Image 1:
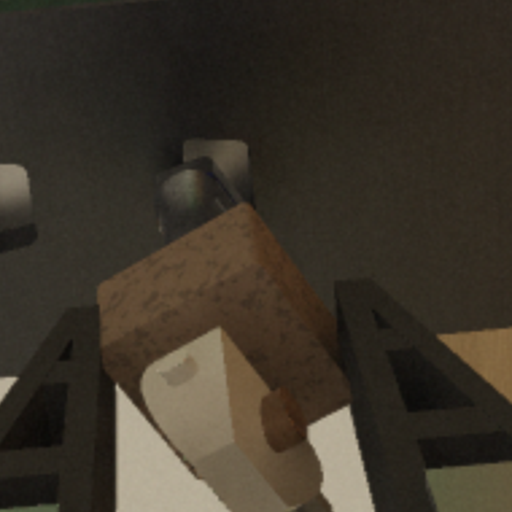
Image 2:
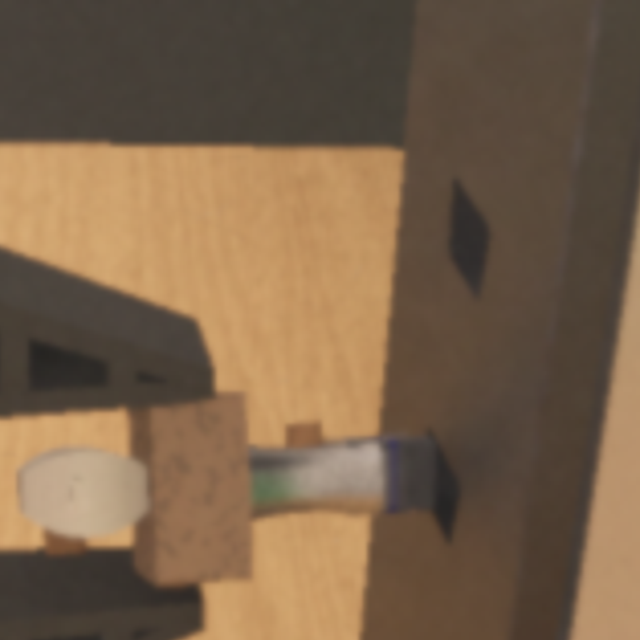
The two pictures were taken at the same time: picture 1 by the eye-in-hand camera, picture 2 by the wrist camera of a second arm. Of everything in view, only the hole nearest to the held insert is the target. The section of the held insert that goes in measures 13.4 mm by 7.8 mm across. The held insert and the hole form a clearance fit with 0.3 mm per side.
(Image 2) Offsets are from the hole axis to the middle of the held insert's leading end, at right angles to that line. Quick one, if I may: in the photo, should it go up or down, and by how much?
Down, 1.8 mm
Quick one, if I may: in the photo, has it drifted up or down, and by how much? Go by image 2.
Up, 1.8 mm
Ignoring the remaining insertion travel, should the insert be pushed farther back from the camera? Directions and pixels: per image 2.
Yes.
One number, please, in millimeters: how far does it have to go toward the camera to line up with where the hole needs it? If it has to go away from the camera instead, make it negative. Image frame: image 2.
-0.7 mm
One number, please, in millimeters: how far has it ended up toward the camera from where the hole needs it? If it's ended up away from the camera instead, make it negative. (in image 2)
+0.7 mm
